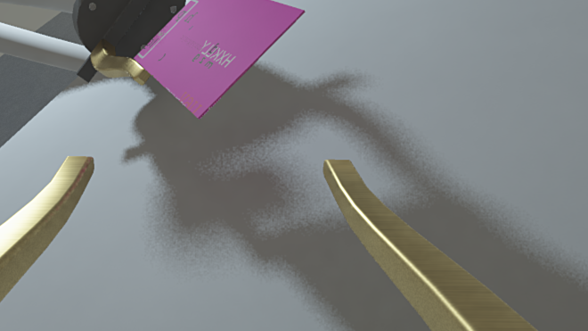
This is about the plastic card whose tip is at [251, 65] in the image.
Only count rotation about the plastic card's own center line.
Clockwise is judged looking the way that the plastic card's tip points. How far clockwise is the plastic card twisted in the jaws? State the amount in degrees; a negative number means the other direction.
-7
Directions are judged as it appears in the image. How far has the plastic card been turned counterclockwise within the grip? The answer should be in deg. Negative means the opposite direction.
-7
